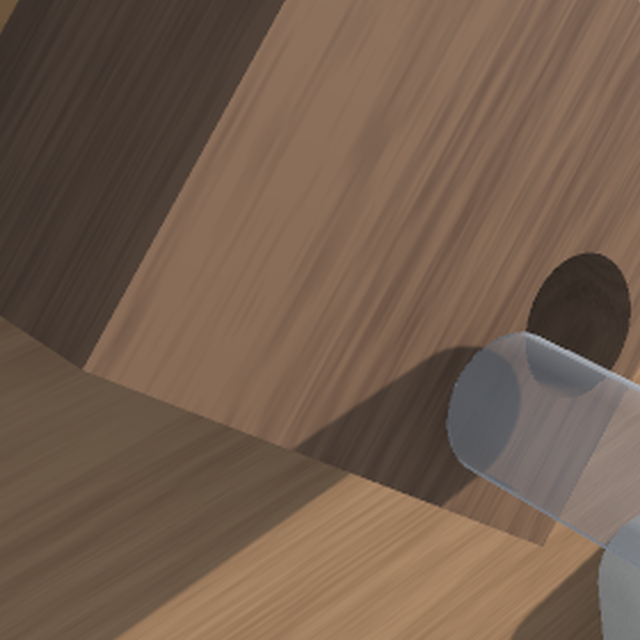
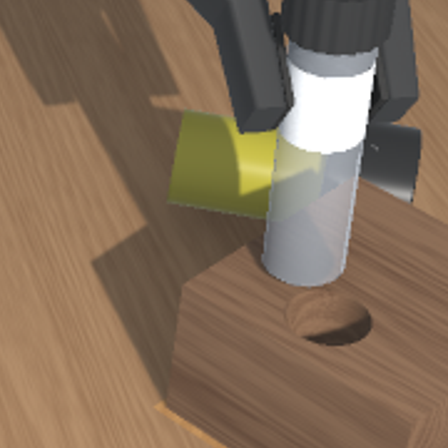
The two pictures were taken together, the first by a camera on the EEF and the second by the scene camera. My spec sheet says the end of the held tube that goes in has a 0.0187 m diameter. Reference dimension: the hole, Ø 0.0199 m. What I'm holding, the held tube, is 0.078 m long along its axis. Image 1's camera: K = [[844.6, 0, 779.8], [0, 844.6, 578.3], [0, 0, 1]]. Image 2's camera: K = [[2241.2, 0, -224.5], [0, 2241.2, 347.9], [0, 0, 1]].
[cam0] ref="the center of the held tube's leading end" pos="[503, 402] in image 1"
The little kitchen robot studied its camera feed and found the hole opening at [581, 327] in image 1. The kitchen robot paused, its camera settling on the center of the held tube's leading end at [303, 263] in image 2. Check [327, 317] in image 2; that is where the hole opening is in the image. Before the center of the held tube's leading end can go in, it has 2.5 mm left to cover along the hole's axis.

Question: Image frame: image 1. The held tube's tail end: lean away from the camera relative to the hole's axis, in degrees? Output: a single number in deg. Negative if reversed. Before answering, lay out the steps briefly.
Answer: Tip at [503, 402]
10 mm back along its center line: [561, 434]
If it were straight, that would be at [561, 431]
The difference has a component of 1.6 px away from the camera
At about 5.49 px/mm, that's 1.6 / 5.49 = 0.3 mm
Its tail end leans asin(0.3 / 10) = 2° that way, so its tip points toward the camera
Answer: 2
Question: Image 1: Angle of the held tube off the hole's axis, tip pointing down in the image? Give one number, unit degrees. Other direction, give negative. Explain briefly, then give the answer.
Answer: Tip at [503, 402]
10 mm back along its center line: [561, 434]
If it were straight, that would be at [561, 431]
The difference has a component of 2.0 px down in the image
At about 8.26 px/mm, that's 2.0 / 8.26 = 0.2 mm
Its tail end leans asin(0.2 / 10) = 1° that way, so its tip points up in the image
Answer: -1
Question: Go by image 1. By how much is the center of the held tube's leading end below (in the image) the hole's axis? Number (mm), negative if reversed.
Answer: 13.1
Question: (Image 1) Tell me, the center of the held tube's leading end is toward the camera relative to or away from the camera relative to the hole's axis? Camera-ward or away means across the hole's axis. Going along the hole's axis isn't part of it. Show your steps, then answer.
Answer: Image 1: tip at [503, 402], hole at [581, 327]
Image 2: tip at [303, 263], hole at [327, 317]
Let g be the gap along the axis, d the offset away from image 1's camera, and s the offset downward in image 1
s ≈ 13.1 mm
In image 1 it looks -5.6 mm out along the axis: 0.76 g + 0.65 d - 0.05 s = -5.6
In image 2 it looks 11.3 mm out along the axis: 0.78 g - 0.57 d + 0.25 s = 11.3
Solving: g = 2.6 mm, d = -10.6 mm
Answer: toward
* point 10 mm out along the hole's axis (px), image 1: [636, 352]
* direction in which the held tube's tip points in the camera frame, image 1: [-0.82, -0.45, 0.35]
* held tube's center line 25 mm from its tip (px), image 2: [315, 176]
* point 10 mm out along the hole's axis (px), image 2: [334, 283]
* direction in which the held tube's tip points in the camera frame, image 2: [0.05, 0.76, 0.65]
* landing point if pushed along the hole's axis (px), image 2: [301, 272]
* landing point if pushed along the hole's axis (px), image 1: [489, 395]
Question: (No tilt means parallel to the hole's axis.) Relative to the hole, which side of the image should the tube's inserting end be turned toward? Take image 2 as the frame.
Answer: Left
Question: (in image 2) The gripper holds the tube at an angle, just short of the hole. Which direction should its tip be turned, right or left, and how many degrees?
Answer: Left, 2 degrees
